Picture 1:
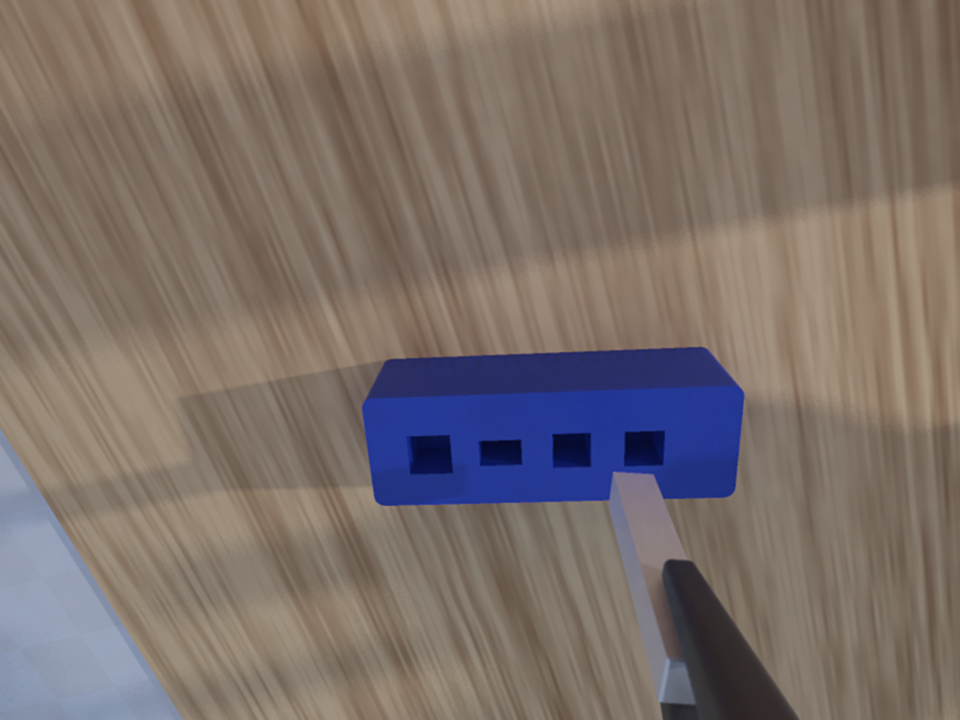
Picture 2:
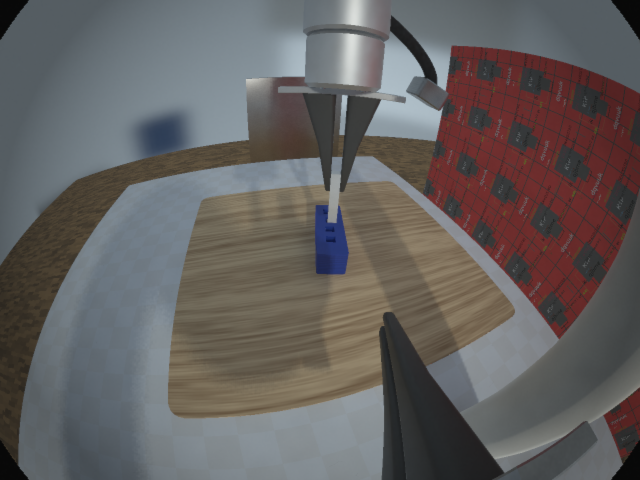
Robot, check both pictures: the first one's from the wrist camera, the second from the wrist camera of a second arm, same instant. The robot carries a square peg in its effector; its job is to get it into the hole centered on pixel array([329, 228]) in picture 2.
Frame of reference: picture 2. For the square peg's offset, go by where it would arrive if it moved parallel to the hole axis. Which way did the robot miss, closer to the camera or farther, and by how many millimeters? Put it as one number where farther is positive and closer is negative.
-12.9 mm

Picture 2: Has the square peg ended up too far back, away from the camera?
No

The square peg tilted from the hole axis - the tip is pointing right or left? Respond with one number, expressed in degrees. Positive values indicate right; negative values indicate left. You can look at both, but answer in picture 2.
0.0

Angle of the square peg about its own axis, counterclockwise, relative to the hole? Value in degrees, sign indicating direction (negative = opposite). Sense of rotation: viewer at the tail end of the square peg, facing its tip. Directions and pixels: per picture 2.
-5.9
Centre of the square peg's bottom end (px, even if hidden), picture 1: [630, 489]
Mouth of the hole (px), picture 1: [571, 450]
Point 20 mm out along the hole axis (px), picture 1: [578, 488]
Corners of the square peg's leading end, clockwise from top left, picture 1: [614, 472], [650, 475], [645, 505], [610, 503]
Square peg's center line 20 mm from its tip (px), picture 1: [645, 537]
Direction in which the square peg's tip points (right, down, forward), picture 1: [0.05, -0.36, 0.93]
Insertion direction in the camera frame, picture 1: [0.05, -0.36, 0.93]
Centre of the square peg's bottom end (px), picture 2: [332, 220]
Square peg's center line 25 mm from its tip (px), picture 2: [333, 201]
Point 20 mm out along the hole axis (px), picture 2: [330, 215]
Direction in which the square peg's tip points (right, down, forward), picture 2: [-0.04, 0.78, 0.62]
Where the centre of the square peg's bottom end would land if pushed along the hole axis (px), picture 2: [330, 235]
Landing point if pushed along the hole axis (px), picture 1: [617, 448]
